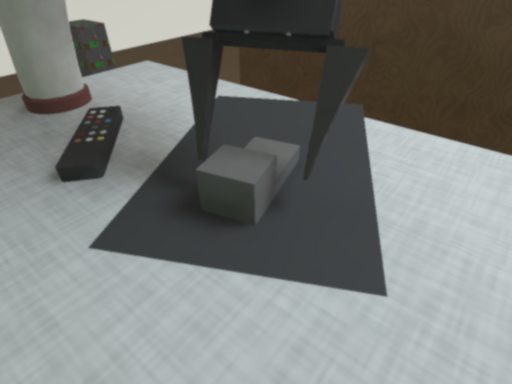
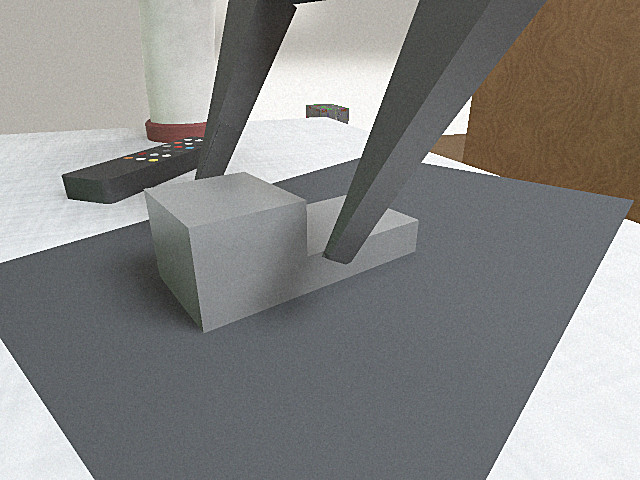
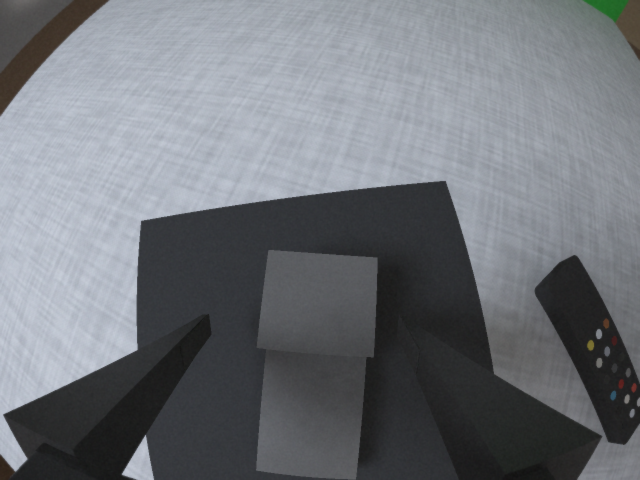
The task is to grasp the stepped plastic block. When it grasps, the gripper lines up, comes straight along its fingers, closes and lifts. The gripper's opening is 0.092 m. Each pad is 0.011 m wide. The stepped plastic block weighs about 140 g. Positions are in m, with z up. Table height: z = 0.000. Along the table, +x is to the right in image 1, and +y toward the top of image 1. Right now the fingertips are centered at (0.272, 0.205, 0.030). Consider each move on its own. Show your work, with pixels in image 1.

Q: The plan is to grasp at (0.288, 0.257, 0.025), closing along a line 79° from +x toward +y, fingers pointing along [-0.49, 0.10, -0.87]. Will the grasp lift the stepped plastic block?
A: Open fingertips: (259, 169) and (275, 125)
Their height above the table: 0.025 m
Way in: a finger hits the stepped plastic block at (276, 155).
Answer: No.

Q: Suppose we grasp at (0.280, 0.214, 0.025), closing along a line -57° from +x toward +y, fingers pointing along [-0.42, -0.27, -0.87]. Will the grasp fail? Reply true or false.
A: Open fingertips: (235, 147) and (292, 194)
Their height above the table: 0.025 m
Way in: clear.
The fingers overlap it by 0.018 m from their tips.
They meet a corner or a slope.
That's too steep for friction to hold.
Answer: true

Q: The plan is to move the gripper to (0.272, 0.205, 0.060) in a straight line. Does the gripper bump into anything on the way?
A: Path of the gripper's tip: (251, 169) to (250, 138)
Height above the table: 0.030 m to 0.060 m
Nothing is in the way.
Answer: No.

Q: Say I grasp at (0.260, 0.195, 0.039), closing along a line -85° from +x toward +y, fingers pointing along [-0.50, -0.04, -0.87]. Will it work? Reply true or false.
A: Open fingertips: (234, 140) and (239, 201)
Their height above the table: 0.039 m
Way in: clear.
The fingers overlap it by 0.006 m from their tips.
They meet a corner or a slope.
That's too steep for friction to hold.
Answer: false

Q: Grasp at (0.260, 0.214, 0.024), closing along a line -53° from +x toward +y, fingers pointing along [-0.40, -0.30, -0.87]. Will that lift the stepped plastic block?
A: Open fingertips: (212, 149) and (270, 194)
Their height above the table: 0.024 m
Way in: clear.
The fingers overlap it by 0.023 m from their tips.
Width at the pads: 0.058 m
Once gripped, the pads press on it about 10° from head-on.
Weight: about 140 g
Center of mass: (249, 174)
The pads can hold that.
Answer: Yes

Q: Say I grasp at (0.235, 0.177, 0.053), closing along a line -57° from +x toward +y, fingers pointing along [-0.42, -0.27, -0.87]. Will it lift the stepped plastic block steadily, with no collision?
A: Open fingertips: (177, 140) and (230, 195)
Their height above the table: 0.053 m
Way in: clear.
Between the pads: nothing. They close 0.018 m to the side of it.
Answer: No

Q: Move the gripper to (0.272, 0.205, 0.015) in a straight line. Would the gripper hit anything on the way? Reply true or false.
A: Path of the gripper's tip: (251, 169) to (251, 184)
Height above the table: 0.030 m to 0.015 m
Nothing is in the way.
Answer: false

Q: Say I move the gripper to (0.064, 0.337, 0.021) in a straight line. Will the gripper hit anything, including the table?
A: Path of the gripper's tip: (251, 169) to (80, 118)
Height above the table: 0.030 m to 0.021 m
After 0.028 m, a finger hits the stepped plastic block at (276, 155).
Answer: Yes.
